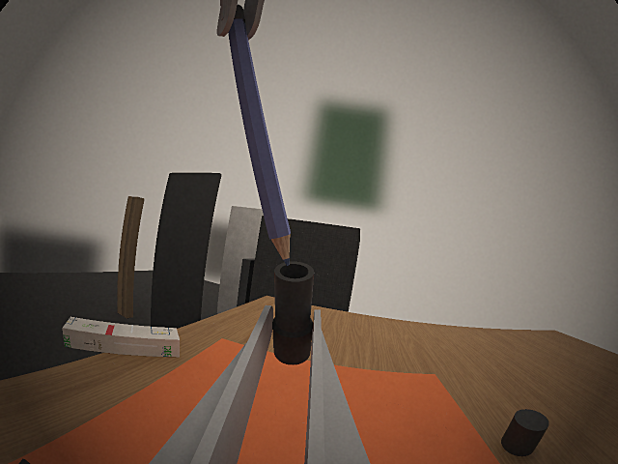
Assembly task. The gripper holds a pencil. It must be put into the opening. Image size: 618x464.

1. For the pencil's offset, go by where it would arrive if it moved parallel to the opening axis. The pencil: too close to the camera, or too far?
Too close
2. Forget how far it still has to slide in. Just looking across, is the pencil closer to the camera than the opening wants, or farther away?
closer
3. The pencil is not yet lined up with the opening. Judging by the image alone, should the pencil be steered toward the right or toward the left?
Toward the right
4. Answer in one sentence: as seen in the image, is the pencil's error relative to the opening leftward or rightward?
Its error is leftward.
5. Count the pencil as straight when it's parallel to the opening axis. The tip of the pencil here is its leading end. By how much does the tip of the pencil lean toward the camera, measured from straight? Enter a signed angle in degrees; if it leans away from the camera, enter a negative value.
15.6°
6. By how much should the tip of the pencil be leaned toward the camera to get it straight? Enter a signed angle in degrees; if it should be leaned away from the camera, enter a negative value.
-15.6°
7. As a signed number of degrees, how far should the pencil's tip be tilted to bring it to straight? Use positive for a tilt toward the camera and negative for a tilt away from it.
-15.6°
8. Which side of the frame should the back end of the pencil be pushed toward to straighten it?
Right
